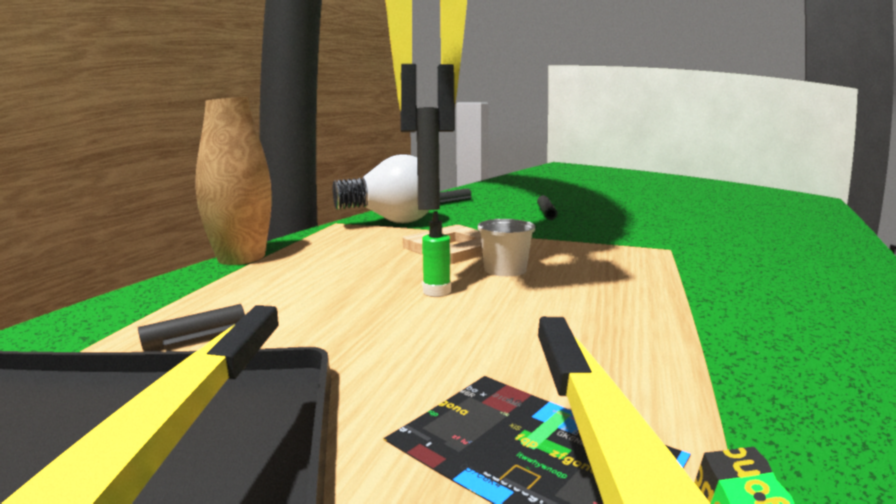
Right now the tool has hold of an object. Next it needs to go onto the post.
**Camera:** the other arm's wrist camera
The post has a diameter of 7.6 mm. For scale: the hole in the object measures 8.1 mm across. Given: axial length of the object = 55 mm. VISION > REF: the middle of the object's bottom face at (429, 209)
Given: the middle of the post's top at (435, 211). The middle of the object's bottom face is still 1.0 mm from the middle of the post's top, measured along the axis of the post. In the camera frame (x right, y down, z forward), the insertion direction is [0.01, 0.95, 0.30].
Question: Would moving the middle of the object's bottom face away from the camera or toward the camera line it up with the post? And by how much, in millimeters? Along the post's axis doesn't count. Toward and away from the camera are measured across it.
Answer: Can't tell exactly from this view: probably between 2.0 mm toward and 9.0 mm away. I'd look again from closer, or from another side.
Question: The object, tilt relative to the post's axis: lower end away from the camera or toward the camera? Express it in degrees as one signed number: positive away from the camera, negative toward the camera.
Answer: -9
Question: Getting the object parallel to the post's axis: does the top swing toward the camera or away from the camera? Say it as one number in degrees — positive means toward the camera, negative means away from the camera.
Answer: 9
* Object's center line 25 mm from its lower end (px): (428, 163)
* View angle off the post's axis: 77 degrees
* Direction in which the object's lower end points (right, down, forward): [0.01, 0.99, 0.14]
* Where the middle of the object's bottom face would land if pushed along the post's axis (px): (429, 211)
